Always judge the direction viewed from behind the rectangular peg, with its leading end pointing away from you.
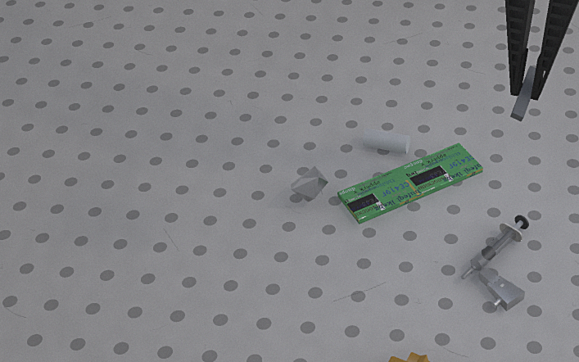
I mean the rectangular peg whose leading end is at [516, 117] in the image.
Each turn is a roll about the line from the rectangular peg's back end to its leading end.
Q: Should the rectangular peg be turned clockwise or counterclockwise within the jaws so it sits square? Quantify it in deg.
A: 18° clockwise

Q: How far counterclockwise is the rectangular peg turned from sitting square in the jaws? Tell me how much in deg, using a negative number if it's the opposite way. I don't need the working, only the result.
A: +18
